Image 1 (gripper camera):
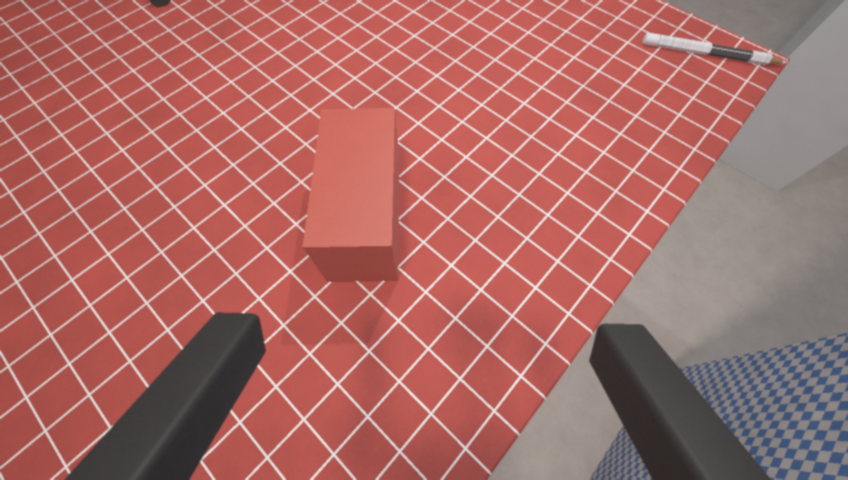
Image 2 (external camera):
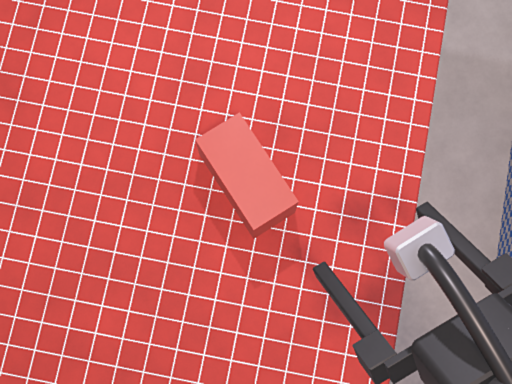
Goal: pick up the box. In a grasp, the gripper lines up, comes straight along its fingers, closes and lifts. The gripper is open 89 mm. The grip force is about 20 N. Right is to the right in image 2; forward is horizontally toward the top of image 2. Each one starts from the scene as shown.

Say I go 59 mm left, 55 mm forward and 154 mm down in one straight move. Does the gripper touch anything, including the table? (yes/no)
yes

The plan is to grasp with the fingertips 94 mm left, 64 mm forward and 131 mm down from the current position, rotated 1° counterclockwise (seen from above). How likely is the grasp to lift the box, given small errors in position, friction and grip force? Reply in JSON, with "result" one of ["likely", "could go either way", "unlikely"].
{"result": "likely"}

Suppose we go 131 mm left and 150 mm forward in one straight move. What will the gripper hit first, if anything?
Nothing

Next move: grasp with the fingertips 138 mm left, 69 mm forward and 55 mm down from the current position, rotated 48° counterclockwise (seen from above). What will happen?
The fingers miss it, and close on air.

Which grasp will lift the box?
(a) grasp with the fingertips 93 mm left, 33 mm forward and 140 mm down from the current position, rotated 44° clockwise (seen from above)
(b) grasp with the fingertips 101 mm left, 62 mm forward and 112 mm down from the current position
(b)

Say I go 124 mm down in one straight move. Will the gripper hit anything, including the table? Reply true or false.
false

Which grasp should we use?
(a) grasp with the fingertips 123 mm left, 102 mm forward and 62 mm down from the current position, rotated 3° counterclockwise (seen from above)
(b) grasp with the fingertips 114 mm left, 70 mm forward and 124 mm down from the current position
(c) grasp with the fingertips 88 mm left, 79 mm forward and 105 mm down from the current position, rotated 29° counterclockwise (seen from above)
(b)

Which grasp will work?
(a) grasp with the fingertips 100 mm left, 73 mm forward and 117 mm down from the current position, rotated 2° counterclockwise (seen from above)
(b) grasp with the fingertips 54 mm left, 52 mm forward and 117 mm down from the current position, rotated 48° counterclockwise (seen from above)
(a)

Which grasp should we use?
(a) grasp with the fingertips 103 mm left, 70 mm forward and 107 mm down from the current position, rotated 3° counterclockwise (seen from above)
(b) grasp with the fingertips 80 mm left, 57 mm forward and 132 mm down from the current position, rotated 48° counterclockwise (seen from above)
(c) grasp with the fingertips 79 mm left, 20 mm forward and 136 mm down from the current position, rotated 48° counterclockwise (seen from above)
(a)

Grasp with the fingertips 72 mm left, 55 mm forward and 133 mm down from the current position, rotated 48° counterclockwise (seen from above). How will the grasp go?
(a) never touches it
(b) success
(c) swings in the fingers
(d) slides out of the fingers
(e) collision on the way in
d
